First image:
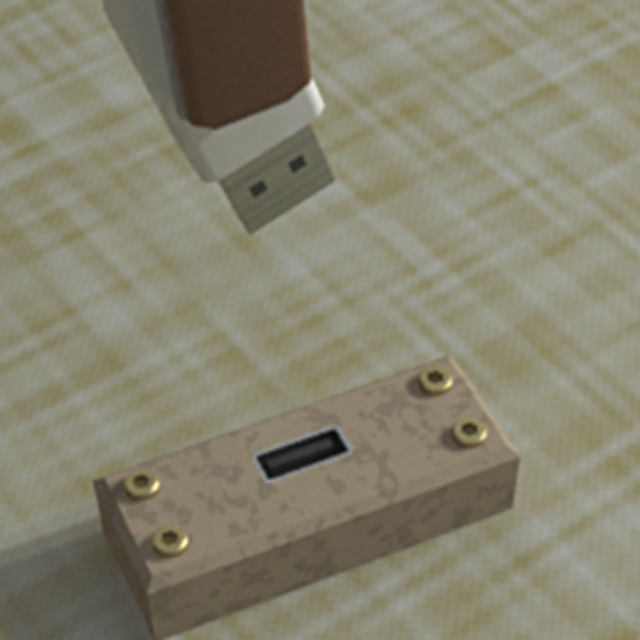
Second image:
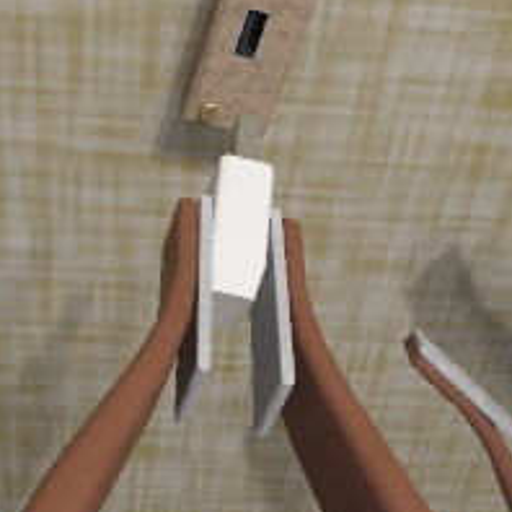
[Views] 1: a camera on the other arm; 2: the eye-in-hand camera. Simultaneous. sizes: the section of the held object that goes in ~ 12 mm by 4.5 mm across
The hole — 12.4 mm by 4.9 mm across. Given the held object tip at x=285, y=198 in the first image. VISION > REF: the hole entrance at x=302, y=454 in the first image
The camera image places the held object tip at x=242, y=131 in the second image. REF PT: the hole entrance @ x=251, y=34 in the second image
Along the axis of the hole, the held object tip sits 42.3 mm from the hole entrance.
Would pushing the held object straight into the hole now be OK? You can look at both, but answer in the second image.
No. Tilt the held object's rear end 9° to the right and 16° toward the viewer, pivoting on its tip. Shift the held object 4 mm to the right and 2 mm away from the viewer. Then slide it straight in.
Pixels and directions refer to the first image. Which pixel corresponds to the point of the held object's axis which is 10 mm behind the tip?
x=256, y=139
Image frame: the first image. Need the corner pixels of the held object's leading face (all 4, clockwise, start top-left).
x=235, y=214, x=321, y=159, x=337, y=181, x=250, y=237
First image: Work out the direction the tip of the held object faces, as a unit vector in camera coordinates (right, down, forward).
[0.32, 0.42, 0.85]
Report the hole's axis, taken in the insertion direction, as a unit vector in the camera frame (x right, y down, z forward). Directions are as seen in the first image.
[0.02, 0.53, 0.85]
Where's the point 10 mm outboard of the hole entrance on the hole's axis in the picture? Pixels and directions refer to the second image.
x=253, y=55
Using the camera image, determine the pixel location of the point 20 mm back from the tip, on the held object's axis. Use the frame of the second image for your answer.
x=233, y=219
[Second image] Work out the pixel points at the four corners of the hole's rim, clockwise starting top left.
x=249, y=8, x=269, y=13, x=253, y=59, x=233, y=54
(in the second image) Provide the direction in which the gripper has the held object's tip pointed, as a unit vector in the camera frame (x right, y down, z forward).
[0.09, -0.75, 0.65]
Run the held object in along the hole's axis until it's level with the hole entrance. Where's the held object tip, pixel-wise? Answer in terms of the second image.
x=234, y=28
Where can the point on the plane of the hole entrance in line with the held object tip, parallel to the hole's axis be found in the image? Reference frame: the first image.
x=293, y=432
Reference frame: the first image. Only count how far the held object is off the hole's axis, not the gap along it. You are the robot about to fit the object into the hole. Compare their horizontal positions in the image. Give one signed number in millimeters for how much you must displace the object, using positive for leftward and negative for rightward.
-1 mm
